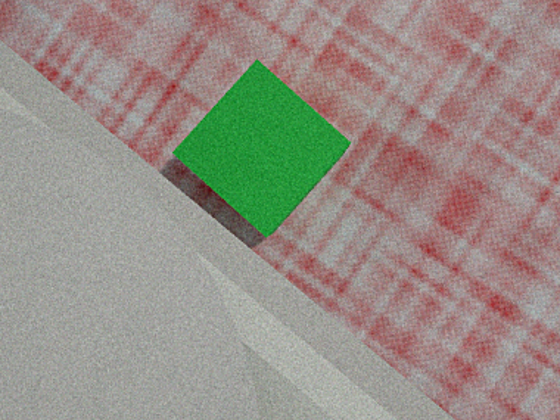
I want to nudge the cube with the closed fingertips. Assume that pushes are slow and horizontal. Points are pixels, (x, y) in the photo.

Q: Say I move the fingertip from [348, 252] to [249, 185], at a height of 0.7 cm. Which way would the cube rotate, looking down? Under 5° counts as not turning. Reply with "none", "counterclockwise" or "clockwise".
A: clockwise

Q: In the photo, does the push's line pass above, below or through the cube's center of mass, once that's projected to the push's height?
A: Below it
